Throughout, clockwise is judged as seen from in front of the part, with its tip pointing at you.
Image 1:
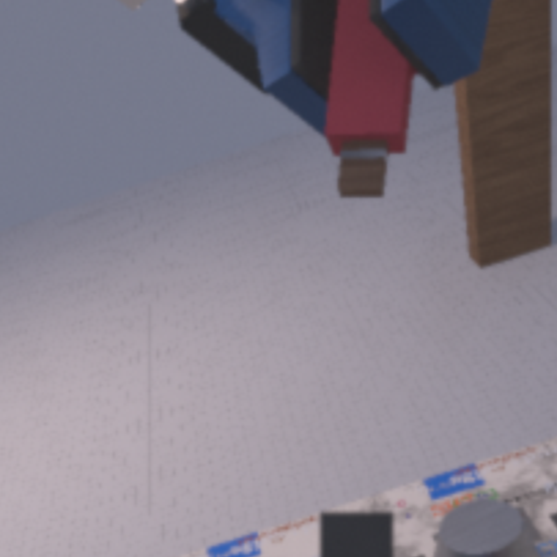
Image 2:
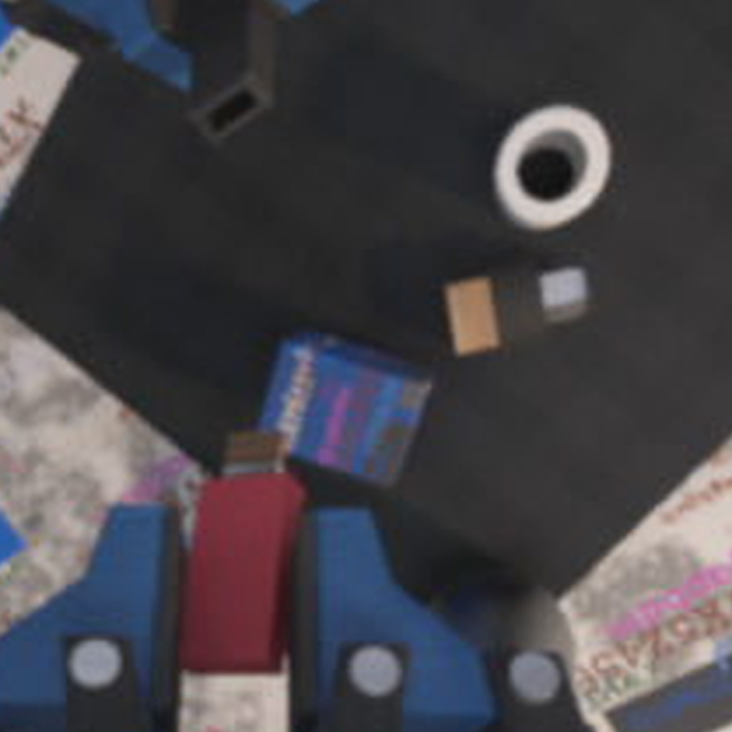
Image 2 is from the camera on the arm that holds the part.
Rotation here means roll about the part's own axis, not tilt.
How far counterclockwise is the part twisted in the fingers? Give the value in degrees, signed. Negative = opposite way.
-24.7

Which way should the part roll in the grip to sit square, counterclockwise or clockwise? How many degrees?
Counterclockwise, 24.7°
